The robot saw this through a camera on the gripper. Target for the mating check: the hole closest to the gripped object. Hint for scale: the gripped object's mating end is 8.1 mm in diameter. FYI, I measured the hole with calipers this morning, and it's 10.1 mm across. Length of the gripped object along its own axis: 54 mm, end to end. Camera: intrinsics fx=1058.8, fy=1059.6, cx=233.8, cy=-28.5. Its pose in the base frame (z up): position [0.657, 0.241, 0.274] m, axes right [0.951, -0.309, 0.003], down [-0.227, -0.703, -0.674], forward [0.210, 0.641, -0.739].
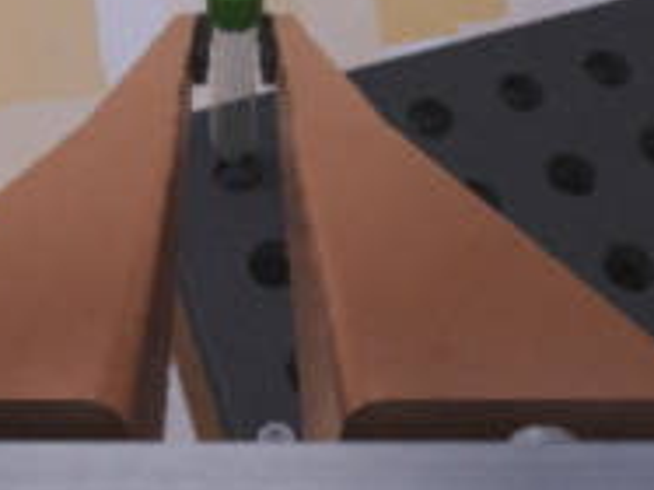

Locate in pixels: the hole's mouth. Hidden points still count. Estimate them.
(238, 171)
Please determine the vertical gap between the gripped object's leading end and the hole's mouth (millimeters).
3 mm
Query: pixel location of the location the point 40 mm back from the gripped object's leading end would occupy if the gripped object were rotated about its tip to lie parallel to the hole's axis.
(233, 31)
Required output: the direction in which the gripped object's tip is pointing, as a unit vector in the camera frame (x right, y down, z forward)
[-0.01, 0.68, 0.74]
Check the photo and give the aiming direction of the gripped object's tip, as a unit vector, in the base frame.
[-0.01, 0.00, -1.00]
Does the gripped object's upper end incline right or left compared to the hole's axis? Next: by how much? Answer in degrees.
0°
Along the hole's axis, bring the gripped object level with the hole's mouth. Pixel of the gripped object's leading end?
(232, 166)
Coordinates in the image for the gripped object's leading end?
(232, 158)
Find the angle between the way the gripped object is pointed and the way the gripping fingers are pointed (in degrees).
58°
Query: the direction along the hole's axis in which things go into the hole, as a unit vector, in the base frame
[0.00, 0.00, -1.00]
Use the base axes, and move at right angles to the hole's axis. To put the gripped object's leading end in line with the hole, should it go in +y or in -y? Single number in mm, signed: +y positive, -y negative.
-2
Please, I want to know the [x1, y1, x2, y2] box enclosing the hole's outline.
[214, 150, 263, 193]
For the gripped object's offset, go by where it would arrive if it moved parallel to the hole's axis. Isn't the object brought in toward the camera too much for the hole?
No
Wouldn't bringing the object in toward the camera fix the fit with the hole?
Yes
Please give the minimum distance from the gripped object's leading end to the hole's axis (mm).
2 mm
